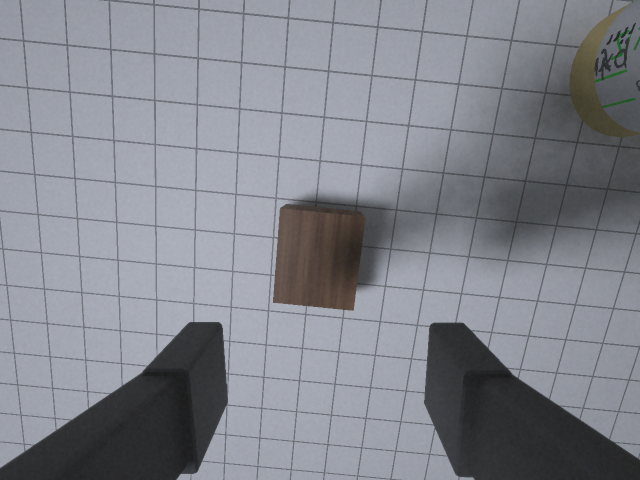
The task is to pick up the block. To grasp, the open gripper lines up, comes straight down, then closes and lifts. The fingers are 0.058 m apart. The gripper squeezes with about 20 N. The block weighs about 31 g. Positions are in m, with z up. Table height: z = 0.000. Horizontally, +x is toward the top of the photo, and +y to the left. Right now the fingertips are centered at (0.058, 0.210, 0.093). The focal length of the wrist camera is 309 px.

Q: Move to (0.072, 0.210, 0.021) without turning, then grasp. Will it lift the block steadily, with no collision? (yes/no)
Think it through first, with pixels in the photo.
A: Open fingertips: (267, 255) and (381, 255)
Their height above the table: 0.021 m
Way in: clear.
The fingers overlap it by 0.004 m from their tips.
Width at the pads: 0.042 m
Once gripped, the pads press on it head-on.
Weight: about 31 g
Center of mass: (318, 254), 0.002 m horizontally from the middle of where it's gripped
The pads can hold that.
Answer: yes

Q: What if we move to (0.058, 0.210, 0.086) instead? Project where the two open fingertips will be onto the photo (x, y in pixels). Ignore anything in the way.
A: (232, 350) and (418, 351)

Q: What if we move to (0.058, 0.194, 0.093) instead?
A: (282, 364) and (483, 365)

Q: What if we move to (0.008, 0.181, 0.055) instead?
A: (325, 414) and (457, 415)

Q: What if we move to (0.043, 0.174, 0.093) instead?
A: (348, 409) and (544, 411)

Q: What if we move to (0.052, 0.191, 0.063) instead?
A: (298, 331) and (448, 332)

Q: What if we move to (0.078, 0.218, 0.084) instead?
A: (206, 286) and (396, 286)

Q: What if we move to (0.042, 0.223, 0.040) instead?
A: (236, 327) and (360, 327)
